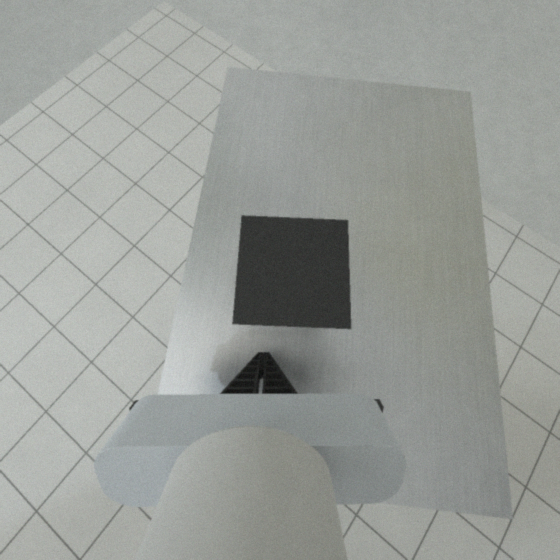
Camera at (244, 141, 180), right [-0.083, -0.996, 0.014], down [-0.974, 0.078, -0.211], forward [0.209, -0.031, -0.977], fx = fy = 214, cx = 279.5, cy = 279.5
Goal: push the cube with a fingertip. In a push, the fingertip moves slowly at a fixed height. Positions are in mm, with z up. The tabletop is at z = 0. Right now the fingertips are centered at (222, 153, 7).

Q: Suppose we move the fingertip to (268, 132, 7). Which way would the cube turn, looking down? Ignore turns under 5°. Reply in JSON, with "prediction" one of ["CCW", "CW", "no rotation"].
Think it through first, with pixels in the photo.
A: The push goes from (263, 356) to (285, 295).
In the photo, it goes mostly up.
The center of mass is at (290, 280). Projected to the push's height, it's at (288, 287).
The push's line passes through the center of mass.
Pushing up, through the center of mass, slides it with almost no turn.
Answer: {"prediction": "no rotation"}
